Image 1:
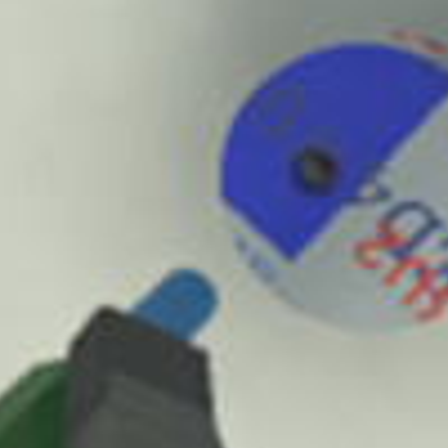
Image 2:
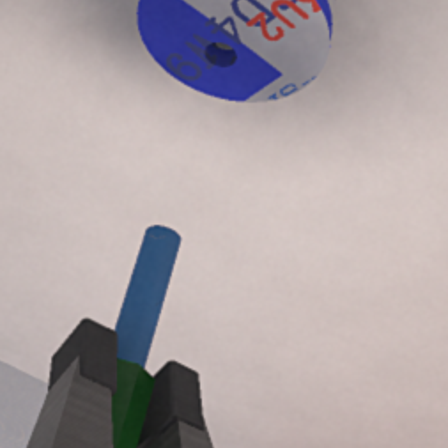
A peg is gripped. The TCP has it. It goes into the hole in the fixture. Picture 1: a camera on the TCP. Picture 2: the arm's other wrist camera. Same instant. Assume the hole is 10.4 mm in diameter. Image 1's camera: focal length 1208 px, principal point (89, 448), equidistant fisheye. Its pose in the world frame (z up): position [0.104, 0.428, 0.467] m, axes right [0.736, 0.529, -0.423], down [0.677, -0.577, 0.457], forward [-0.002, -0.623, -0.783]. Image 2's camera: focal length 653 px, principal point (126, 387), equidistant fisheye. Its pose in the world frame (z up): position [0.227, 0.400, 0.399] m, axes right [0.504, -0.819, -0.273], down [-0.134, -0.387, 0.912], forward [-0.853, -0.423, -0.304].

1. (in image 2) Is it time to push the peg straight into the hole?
Yes. It's lined up and straight, so push it straight in.
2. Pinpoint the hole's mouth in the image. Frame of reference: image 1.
(313, 173)
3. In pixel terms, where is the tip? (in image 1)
(188, 297)
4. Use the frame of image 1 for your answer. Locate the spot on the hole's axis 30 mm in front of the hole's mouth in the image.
(269, 217)
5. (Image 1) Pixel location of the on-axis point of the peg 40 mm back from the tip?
(71, 416)
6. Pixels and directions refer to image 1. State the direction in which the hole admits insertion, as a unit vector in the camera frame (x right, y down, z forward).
[0.42, -0.46, 0.78]
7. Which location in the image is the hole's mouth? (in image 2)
(220, 54)
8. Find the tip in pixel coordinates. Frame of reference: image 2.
(163, 236)
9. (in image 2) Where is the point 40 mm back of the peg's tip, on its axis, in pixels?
(119, 381)
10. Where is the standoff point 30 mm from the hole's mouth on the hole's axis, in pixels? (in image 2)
(200, 120)
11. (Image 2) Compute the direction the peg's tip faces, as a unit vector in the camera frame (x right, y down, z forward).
[0.27, -0.91, 0.31]
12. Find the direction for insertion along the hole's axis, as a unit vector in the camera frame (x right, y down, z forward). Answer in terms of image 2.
[0.27, -0.91, 0.30]
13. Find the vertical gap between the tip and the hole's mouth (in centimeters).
7.12 cm
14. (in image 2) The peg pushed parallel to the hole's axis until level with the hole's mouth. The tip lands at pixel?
(219, 54)
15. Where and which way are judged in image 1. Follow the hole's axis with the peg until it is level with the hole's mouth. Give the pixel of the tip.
(314, 171)
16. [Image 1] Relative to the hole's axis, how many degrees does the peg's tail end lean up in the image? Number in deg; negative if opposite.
0
